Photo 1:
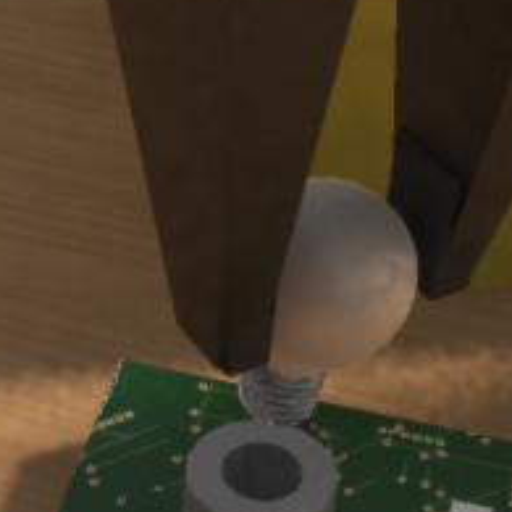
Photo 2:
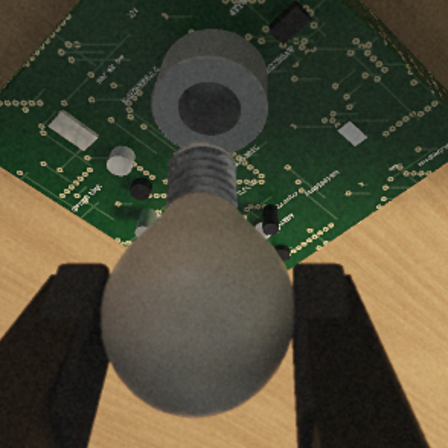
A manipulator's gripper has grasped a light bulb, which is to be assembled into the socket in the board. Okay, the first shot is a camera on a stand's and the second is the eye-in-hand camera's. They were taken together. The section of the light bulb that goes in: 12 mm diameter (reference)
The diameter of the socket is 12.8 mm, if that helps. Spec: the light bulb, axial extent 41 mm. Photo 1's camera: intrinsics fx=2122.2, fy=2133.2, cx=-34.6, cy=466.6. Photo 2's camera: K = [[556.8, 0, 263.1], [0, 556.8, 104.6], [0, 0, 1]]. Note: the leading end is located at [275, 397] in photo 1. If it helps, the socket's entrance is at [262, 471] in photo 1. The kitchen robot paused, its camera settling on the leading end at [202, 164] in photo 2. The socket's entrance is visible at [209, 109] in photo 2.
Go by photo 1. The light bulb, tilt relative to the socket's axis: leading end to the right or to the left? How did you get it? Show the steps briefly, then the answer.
Leading end at [275, 397]
30 mm back along its center line: [325, 261]
If it were straight, that would be at [293, 242]
The difference has a component of 33.4 px to the right
At about 7.24 px/mm, that's 33.4 / 7.24 = 4.6 mm
Its tail end leans asin(4.6 / 30) = 9° that way, so its leading end points to the left
Answer: left
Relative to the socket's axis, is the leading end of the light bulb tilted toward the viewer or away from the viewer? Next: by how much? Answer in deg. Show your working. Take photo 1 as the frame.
Leading end at [275, 397]
30 mm back along its center line: [325, 261]
If it were straight, that would be at [293, 242]
The difference has a component of 12.5 px toward the viewer
At about 4.62 px/mm, that's 12.5 / 4.62 = 2.7 mm
Its tail end leans asin(2.7 / 30) = 5° that way, so its leading end points away from the viewer
Answer: 5° away
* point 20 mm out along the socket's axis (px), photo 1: [273, 377]
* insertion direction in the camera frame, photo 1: [0.02, 0.70, 0.72]
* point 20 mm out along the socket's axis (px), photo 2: [199, 171]
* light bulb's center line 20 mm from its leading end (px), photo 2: [200, 262]
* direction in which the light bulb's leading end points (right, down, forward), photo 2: [-0.07, -0.66, 0.75]
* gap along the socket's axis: 16.6 mm
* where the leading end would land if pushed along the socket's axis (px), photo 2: [210, 113]
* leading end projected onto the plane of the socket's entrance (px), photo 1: [266, 475]
